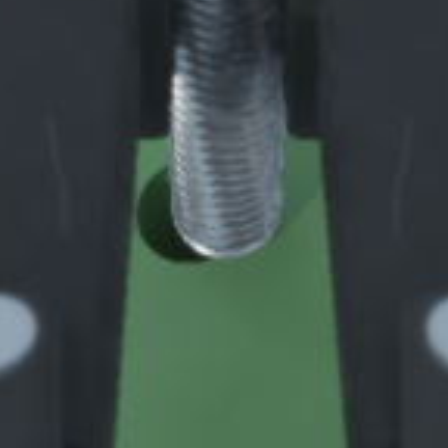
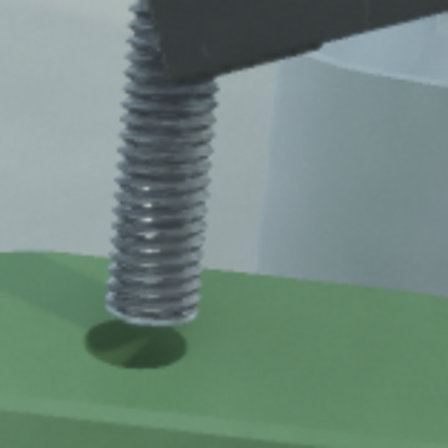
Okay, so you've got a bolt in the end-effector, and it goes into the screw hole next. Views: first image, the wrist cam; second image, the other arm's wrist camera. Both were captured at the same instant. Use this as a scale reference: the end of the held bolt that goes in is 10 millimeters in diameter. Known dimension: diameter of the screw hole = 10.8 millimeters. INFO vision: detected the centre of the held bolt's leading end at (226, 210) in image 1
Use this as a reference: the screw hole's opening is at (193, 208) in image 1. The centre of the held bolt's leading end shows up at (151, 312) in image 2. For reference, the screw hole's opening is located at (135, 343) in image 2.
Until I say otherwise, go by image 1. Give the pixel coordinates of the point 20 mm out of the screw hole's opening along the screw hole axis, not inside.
(154, 76)
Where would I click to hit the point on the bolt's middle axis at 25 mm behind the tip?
(226, 39)
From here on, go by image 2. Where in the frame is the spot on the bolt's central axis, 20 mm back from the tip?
(167, 126)
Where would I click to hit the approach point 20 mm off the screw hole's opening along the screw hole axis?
(150, 164)
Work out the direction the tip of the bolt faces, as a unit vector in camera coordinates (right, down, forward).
[-0.09, 0.95, 0.28]
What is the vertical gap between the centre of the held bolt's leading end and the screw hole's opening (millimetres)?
2 mm
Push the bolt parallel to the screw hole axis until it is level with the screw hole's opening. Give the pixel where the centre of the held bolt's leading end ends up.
(150, 328)
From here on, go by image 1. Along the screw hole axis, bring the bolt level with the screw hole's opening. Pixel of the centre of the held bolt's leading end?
(229, 221)
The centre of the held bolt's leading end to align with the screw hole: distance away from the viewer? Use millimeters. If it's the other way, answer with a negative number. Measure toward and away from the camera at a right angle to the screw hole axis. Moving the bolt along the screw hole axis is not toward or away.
+2
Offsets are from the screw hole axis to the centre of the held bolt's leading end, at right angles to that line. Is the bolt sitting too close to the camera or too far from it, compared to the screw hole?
Too close
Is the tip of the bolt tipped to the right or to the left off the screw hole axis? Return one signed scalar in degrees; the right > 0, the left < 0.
-8
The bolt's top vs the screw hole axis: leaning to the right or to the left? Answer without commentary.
Right
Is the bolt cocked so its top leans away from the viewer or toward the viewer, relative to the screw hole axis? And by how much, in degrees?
Toward, 3°
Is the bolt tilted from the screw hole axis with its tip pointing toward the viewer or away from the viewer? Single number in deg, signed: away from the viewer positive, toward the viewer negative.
+3
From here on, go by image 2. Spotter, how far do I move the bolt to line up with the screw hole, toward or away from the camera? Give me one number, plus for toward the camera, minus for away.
+3 mm
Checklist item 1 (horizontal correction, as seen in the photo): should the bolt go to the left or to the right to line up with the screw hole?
Left
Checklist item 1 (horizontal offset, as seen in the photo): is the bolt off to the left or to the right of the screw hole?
Right
